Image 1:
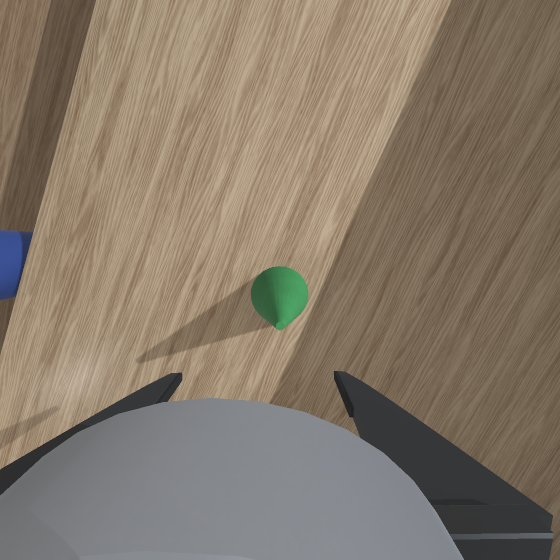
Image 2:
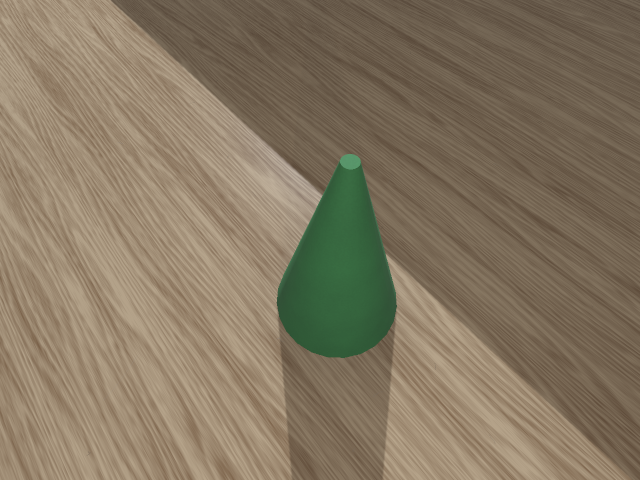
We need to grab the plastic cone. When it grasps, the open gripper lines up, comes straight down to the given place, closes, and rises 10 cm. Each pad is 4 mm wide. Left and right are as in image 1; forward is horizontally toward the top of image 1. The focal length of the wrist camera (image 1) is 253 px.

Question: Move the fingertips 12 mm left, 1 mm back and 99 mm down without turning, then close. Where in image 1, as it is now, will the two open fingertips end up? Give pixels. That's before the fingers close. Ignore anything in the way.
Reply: (211, 315) and (294, 315)

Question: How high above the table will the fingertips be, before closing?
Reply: 94 mm

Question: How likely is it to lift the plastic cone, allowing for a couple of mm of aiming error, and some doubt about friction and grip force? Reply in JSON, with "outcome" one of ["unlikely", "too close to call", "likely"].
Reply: {"outcome": "too close to call"}
